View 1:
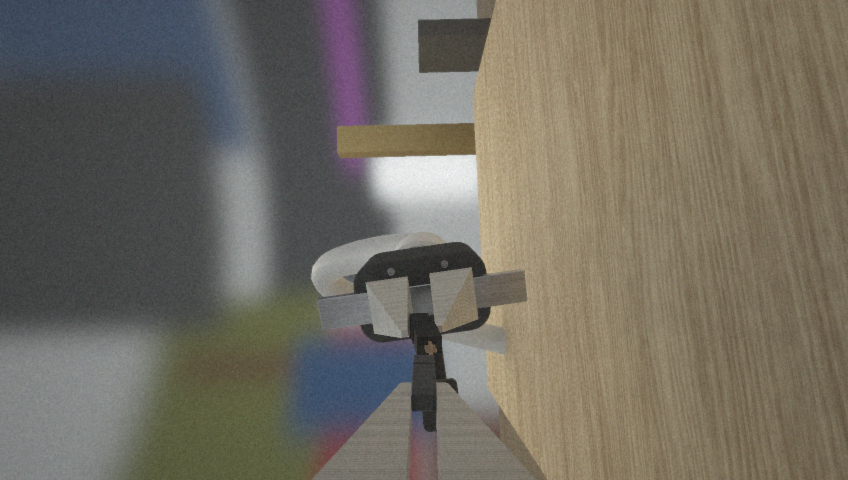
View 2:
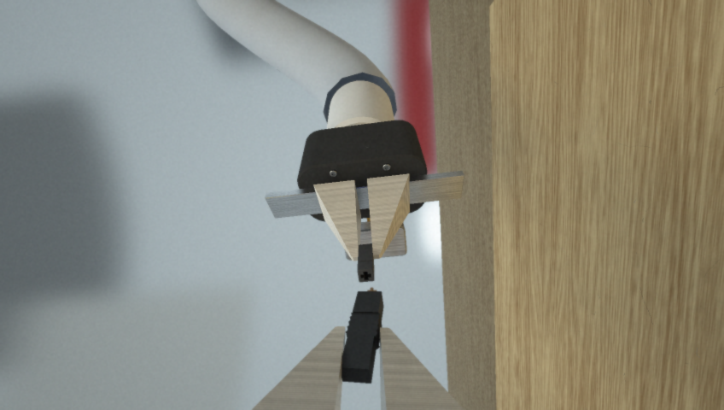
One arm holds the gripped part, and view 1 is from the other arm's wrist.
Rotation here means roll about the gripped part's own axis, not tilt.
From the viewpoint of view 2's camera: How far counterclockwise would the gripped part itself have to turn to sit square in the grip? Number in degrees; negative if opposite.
-9

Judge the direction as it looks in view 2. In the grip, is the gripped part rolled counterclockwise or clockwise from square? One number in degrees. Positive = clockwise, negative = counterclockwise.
-9
